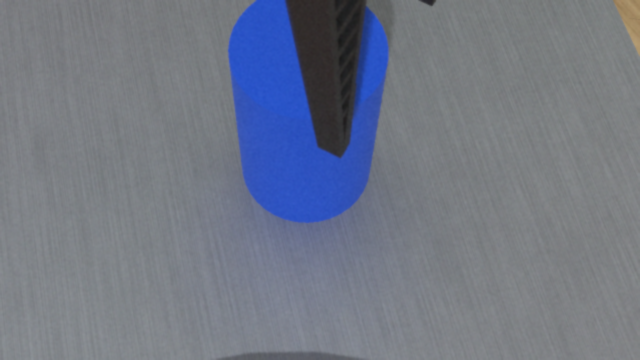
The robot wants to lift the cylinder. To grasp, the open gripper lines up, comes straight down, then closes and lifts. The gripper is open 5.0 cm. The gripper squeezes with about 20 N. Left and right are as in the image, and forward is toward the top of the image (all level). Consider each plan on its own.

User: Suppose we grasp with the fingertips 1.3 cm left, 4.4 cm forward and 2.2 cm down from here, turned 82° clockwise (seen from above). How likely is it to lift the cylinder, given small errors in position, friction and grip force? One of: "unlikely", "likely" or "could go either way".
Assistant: unlikely

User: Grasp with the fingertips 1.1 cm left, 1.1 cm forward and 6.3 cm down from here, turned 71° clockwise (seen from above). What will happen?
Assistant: A finger hits the cylinder on the way in.

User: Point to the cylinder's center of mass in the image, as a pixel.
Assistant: [307, 113]
